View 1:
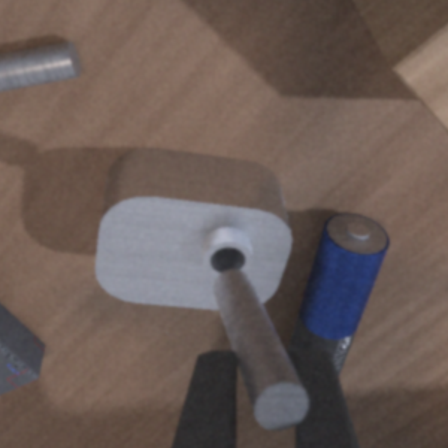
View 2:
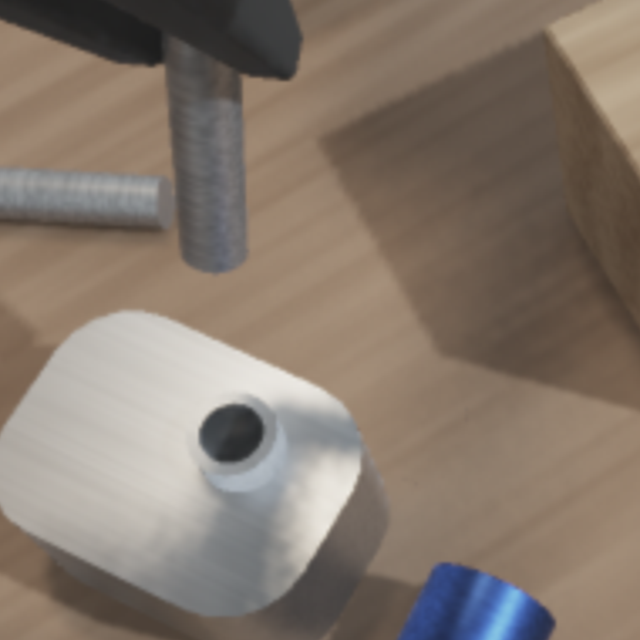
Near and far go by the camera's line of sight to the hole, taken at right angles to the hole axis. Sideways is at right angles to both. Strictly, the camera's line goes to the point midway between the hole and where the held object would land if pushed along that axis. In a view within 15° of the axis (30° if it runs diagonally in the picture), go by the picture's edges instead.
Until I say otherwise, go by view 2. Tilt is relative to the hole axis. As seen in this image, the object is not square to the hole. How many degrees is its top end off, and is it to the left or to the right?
19 degrees, to the right
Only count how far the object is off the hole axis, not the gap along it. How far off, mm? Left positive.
-10 mm
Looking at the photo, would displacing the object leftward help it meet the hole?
Yes
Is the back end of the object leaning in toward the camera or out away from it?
away
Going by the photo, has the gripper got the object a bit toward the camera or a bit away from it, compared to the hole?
A bit away from the camera, 10 mm.
